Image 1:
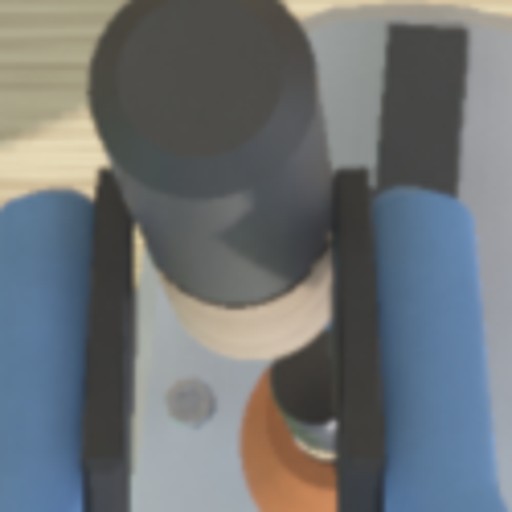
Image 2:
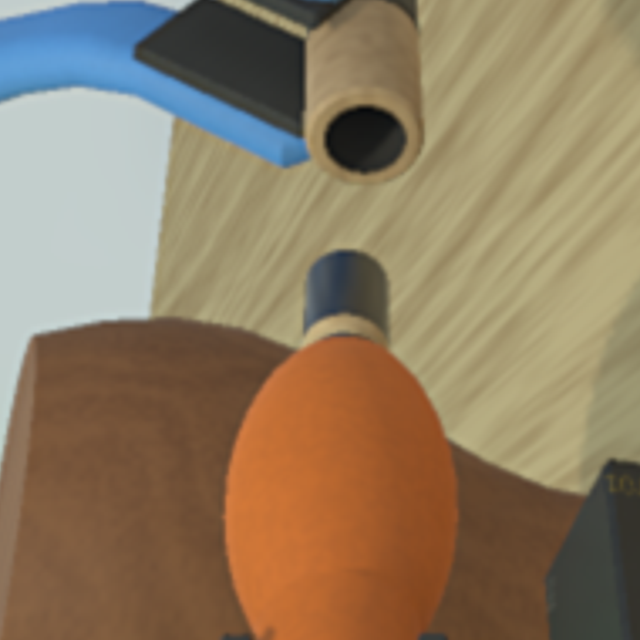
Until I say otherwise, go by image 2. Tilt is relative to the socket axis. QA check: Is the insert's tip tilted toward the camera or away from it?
The tip is tilted 3° away from the camera.
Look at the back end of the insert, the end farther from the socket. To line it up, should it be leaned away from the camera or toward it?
Away
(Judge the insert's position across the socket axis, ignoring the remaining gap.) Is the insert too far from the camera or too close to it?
Too close to the camera, by 3 mm.
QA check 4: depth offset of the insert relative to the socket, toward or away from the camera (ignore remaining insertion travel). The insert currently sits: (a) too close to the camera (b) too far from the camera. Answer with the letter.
a
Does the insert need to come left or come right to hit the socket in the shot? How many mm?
Right, 2 mm
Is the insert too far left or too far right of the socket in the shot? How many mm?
Left, 2 mm
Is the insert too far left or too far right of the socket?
left
